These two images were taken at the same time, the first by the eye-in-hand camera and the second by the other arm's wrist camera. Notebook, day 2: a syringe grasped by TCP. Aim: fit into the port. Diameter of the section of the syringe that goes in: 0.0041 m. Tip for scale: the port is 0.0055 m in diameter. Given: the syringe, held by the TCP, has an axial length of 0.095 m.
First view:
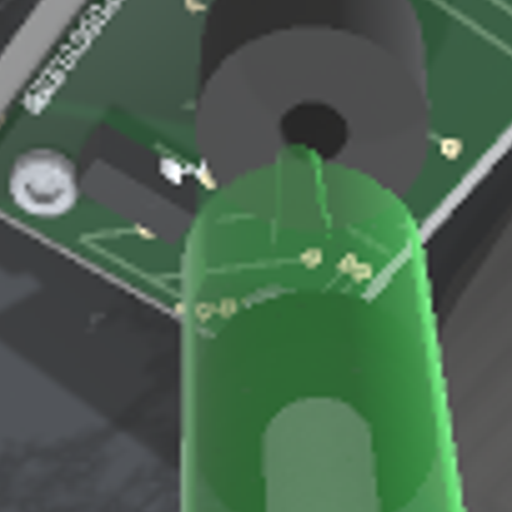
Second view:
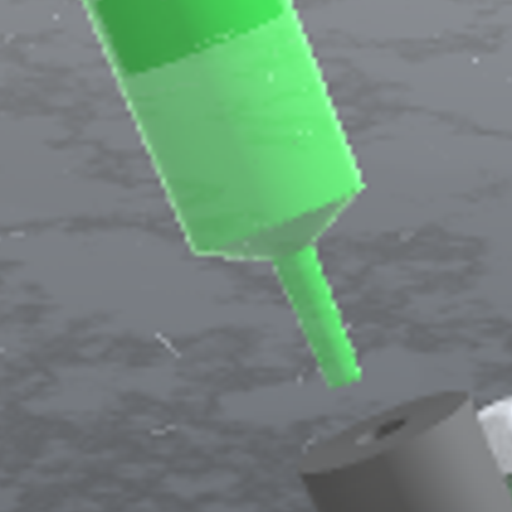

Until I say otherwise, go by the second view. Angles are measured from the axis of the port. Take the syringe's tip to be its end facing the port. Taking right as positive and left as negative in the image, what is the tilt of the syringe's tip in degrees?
-2°

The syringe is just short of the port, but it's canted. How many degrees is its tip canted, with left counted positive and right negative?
+2°

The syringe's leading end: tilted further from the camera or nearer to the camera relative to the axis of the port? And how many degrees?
3° nearer

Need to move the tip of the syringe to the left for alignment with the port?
no
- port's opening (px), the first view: (313, 132)
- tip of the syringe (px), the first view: (297, 163)
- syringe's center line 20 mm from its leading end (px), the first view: (307, 299)
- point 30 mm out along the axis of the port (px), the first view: (314, 351)
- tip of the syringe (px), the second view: (345, 381)
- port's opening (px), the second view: (382, 431)
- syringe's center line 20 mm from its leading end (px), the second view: (258, 172)
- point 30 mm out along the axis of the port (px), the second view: (243, 122)
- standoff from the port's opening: 6 mm
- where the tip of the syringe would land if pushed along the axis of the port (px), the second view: (370, 435)
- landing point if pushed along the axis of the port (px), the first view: (297, 126)

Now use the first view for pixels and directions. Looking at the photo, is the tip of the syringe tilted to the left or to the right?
To the left.

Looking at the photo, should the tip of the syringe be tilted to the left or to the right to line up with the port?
To the right.
